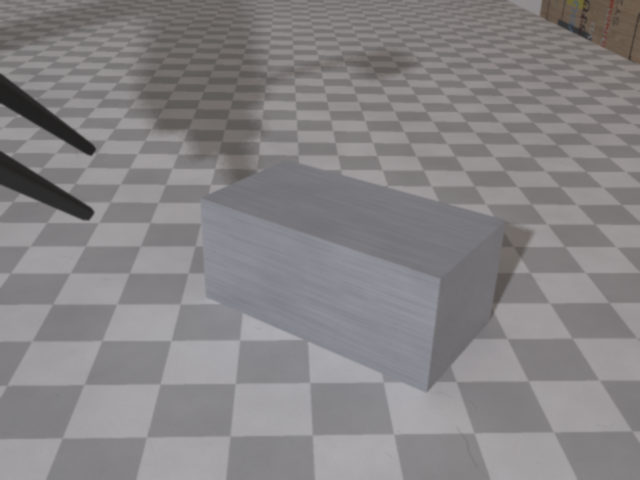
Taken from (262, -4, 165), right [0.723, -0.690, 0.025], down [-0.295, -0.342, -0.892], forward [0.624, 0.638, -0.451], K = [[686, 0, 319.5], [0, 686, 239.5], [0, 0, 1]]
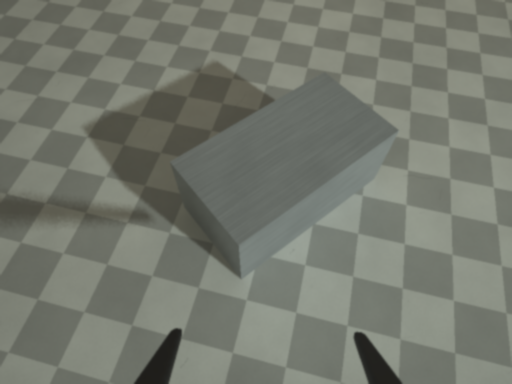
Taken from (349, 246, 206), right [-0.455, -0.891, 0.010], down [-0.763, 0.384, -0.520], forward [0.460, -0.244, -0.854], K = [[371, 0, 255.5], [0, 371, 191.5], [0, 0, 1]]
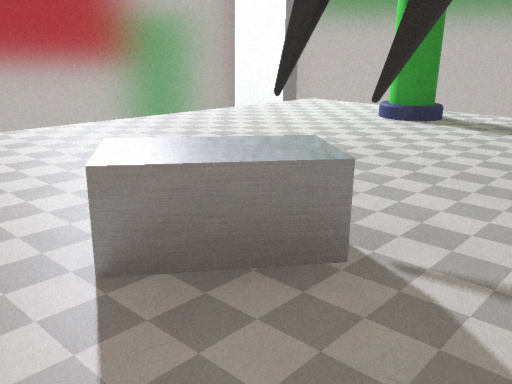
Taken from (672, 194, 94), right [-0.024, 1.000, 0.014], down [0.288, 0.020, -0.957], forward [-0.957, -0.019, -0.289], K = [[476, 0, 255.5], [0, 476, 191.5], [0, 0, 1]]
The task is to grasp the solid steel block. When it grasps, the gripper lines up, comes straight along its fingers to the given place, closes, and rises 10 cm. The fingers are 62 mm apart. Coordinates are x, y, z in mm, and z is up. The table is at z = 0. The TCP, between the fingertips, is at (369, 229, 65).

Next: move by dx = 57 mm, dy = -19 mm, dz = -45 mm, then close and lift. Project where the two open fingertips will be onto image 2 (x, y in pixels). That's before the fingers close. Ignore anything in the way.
(190, 234) and (303, 236)

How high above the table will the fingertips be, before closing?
20 mm

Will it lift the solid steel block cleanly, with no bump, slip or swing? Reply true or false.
false

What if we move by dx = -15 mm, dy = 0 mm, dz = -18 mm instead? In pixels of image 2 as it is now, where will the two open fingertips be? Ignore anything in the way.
(204, 378) and (365, 382)

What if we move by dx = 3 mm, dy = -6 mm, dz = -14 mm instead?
(199, 325) and (353, 328)
